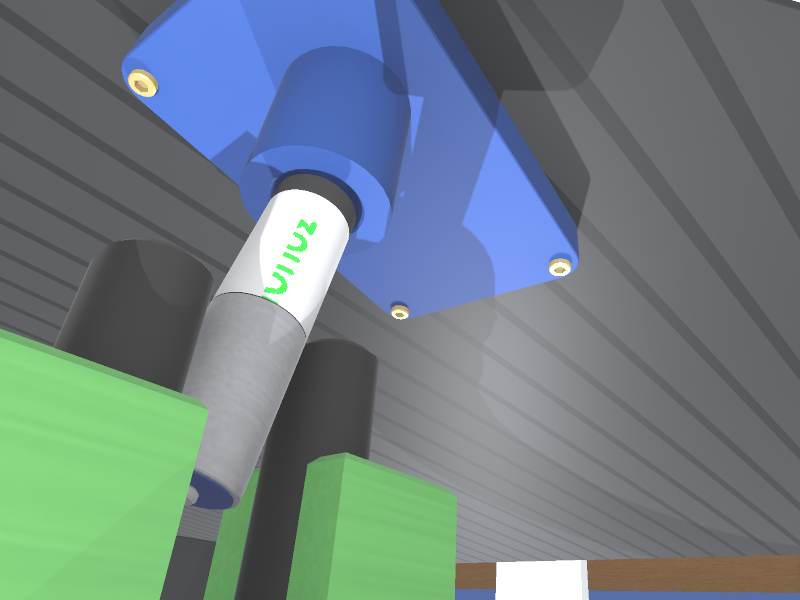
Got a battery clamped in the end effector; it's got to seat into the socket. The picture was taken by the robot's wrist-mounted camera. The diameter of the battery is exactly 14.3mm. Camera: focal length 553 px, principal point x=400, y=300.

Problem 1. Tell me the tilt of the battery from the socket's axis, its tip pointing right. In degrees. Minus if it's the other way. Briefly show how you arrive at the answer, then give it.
Tip at x=316, y=207
30 mm back along its center line: x=247, y=346
If it were straight, that would be at x=270, y=361
The difference has a component of 25.4 px left
At about 7.36 px/mm, that's 25.4 / 7.36 = 3.5 mm
Its back end leans asin(3.5 / 30) = 7° that way, so its tip points right
Answer: 7
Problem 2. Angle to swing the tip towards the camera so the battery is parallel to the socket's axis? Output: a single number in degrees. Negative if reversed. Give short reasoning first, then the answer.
Tip at x=316, y=207
30 mm back along its center line: x=247, y=346
If it were straight, that would be at x=270, y=361
The difference has a component of 6.5 px towards the camera
At about 3.15 px/mm, that's 6.5 / 3.15 = 2.1 mm
Its back end leans asin(2.1 / 30) = 4° that way, so its tip points away from the camera
Answer: 4
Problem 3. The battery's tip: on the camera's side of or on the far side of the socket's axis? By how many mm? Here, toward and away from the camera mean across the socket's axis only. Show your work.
Tip at x=316, y=207, socket at x=315, y=206
Gap along the axis ≈ 2.9 mm
Pushed straight in, it lands at x=319, y=195
Its miss has a component of 12.1 px towards the camera
Scale that way ≈ 3.83 px/mm
Offset = 12.1 / 3.83 = 3.2 mm
Answer: Camera's side, 3.2 mm
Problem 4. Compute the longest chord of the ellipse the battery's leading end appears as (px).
85 px
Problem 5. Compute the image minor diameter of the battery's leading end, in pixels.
59 px
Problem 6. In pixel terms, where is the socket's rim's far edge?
x=307, y=234
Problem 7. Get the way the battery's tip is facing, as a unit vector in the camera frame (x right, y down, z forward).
[0.22, -0.74, 0.63]
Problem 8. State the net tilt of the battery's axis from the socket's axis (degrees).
8 degrees
